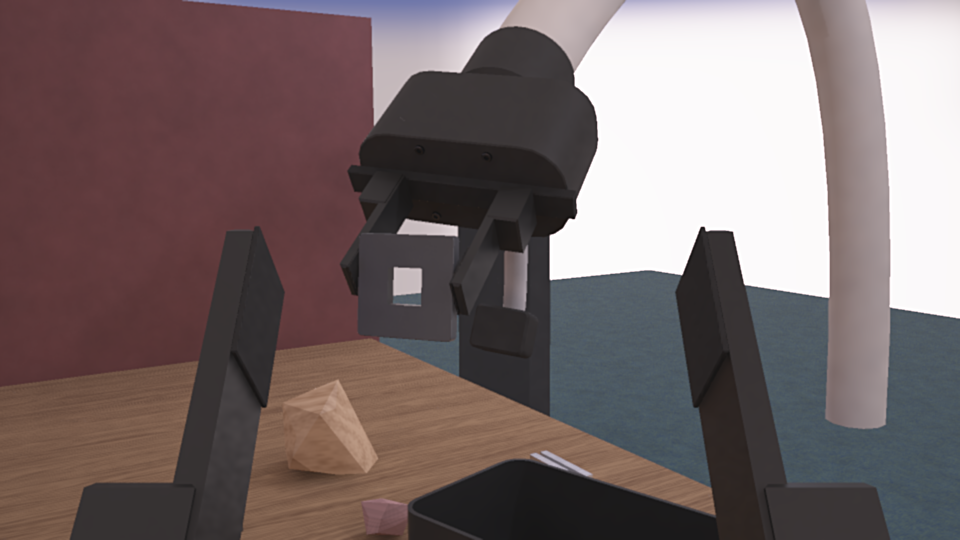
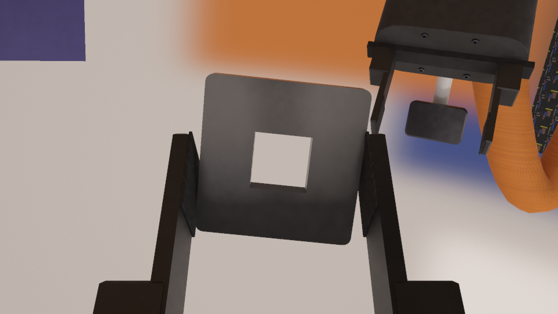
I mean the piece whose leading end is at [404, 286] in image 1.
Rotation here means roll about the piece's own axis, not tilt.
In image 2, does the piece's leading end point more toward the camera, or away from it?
Away
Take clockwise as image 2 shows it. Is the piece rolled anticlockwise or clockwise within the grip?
Clockwise
